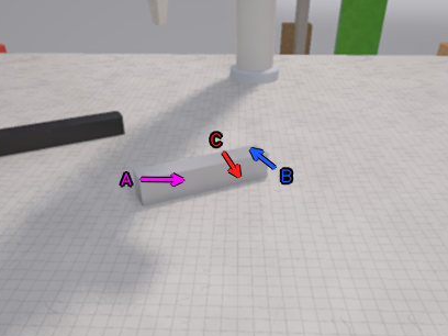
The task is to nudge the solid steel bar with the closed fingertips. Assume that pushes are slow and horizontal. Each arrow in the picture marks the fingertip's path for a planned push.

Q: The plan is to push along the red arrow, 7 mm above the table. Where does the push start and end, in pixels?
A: From [224, 153] to [238, 175]

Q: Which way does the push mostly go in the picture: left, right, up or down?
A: down

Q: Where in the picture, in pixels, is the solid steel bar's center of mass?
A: [203, 173]

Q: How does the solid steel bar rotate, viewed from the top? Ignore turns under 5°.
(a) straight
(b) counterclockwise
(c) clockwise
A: c
